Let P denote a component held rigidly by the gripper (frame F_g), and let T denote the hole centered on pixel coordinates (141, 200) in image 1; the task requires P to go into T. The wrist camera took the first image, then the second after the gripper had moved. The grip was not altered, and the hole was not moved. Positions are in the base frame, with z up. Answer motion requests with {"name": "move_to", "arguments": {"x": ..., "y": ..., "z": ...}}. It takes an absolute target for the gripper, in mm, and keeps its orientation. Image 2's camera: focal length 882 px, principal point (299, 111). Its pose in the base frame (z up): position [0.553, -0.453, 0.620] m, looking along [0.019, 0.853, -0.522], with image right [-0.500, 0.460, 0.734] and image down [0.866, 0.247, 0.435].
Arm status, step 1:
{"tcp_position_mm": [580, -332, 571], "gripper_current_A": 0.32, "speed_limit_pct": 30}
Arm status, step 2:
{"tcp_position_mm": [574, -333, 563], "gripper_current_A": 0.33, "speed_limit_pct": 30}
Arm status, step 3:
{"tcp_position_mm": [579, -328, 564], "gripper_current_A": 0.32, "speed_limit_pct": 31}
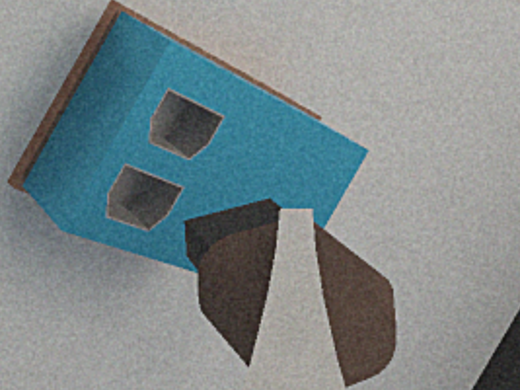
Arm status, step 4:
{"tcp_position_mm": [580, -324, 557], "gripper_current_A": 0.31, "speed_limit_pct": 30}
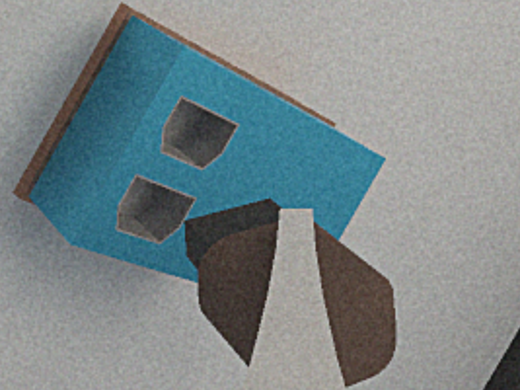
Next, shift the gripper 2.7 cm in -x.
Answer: {"name": "move_to", "arguments": {"x": 553, "y": -324, "z": 557}}
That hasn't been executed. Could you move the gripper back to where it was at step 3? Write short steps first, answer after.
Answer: Now at [580, -324, 557]
Move by [-1, -4, 7]
x: 580 - 1 = 579
y: -324 - 4 = -328
z: 557 + 7 = 564
So: {"name": "move_to", "arguments": {"x": 579, "y": -328, "z": 564}}
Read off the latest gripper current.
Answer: 0.31 A
